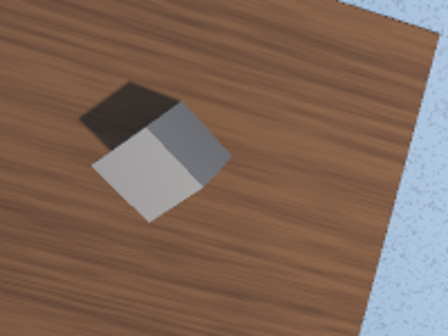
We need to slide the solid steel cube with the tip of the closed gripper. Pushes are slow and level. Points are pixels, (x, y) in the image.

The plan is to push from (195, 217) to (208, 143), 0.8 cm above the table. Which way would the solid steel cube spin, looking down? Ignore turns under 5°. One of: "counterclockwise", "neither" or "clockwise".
counterclockwise

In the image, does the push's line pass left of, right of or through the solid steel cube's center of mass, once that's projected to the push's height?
Right of it

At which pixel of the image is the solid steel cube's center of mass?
(165, 160)

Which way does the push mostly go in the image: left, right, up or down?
up
